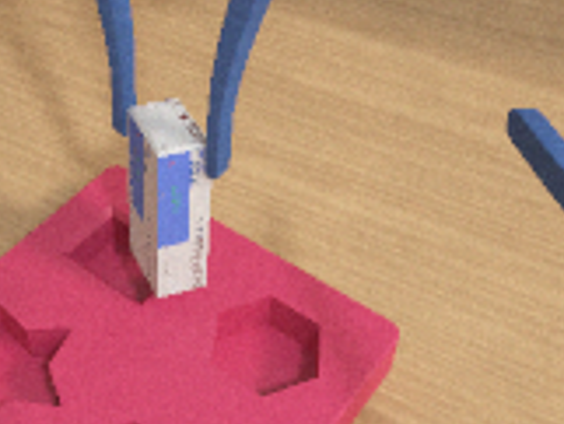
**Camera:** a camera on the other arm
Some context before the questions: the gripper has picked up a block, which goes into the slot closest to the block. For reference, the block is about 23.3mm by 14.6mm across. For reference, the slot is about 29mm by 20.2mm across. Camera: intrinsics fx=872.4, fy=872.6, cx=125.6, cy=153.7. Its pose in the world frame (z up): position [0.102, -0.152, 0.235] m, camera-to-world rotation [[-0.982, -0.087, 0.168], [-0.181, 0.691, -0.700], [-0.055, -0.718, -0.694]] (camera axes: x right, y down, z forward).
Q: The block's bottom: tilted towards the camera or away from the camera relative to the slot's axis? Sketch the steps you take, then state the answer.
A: If it were straight, the block would be seen about 39° from end-on
It's seen about 47° from end-on
Its top leans 47 - 39 = 8° away from the camera, so its bottom points towards the camera
Answer: Towards

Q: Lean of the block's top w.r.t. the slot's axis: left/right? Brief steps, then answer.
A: Bottom at [166, 267]
30 mm back along its center line: [167, 184]
If it were straight, that would be at [163, 196]
The difference has a component of 5.0 px right
At about 3.75 px/mm, that's 5.0 / 3.75 = 1.3 mm
Its top leans asin(1.3 / 30) = 2° that way, so its bottom points left
Answer: Right

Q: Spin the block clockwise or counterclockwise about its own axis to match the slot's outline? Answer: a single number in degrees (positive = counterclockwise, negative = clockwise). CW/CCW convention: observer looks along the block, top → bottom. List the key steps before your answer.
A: Across its bottom, its midline runs from [145, 272] to [186, 262]
Matched to the slot, that would run from [152, 279] to [180, 256]
So it's rolled about 30° clockwise
Answer: 30

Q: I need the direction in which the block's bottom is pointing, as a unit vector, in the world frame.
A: [0.01, 0.15, -0.99]

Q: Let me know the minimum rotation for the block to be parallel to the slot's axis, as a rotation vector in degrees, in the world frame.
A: [-9, 1, 0]

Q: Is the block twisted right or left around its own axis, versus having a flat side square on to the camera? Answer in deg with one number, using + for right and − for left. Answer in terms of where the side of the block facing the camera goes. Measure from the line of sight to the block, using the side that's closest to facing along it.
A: 22

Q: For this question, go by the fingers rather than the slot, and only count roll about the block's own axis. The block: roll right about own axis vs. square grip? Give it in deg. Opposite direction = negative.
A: -30

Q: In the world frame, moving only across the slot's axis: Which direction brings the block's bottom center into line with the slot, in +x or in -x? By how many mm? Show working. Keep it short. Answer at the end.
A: Move right ≈ -11.9 mm, along [-0.98, -0.21, 0.00]
Move away from the camera ≈ 9.6 mm, along [0.21, -0.98, 0.00]
x: -11.9 × -0.98 + 9.6 × 0.21 = 13.7 mm
Answer: +x, 13.7 mm

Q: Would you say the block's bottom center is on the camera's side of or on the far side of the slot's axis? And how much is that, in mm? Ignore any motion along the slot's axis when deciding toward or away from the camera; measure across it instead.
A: Camera's side, 9.6 mm

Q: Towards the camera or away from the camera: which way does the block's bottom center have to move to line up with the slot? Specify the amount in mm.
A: Away, 9.6 mm
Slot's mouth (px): [125, 252]
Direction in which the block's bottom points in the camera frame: [0.01, 0.81, 0.58]
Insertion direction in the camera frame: [0.06, 0.72, 0.69]
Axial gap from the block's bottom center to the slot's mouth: 3.9 mm
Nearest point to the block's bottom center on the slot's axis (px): [124, 244]
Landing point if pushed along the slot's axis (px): [166, 275]
